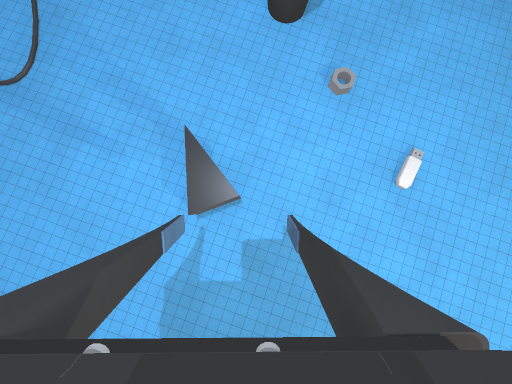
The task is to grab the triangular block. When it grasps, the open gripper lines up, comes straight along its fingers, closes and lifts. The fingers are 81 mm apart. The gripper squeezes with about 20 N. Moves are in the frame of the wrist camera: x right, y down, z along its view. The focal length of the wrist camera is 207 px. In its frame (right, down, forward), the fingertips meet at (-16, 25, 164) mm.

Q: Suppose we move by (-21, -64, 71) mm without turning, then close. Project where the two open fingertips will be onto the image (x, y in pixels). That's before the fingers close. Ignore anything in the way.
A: (187, 157) and (259, 157)

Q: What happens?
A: It's held firmly, and lifts cleanly.

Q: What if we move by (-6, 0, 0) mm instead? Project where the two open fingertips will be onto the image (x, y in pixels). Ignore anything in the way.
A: (176, 223) and (279, 222)

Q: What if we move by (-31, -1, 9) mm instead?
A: (151, 219) and (248, 219)

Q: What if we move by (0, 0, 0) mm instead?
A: (184, 223) and (287, 223)

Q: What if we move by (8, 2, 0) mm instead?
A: (194, 225) and (296, 225)

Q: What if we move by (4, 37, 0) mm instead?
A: (190, 269) and (292, 268)

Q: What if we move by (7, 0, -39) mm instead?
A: (174, 232) and (308, 232)

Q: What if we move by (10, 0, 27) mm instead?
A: (205, 218) and (293, 218)

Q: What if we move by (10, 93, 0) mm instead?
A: (196, 340) and (299, 339)
